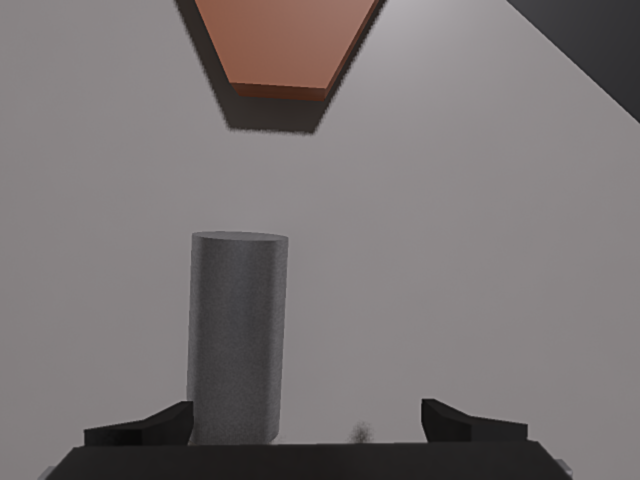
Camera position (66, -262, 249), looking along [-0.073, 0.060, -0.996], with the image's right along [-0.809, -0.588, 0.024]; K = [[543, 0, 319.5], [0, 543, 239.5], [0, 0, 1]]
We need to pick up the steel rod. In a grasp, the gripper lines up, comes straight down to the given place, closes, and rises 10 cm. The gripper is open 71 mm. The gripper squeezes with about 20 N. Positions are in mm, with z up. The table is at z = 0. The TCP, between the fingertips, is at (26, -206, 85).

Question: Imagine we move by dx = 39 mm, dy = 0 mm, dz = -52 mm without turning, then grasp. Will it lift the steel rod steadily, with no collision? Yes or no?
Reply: No

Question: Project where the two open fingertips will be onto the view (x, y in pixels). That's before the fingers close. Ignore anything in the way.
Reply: (139, 304) and (316, 303)

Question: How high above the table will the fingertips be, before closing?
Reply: 33 mm
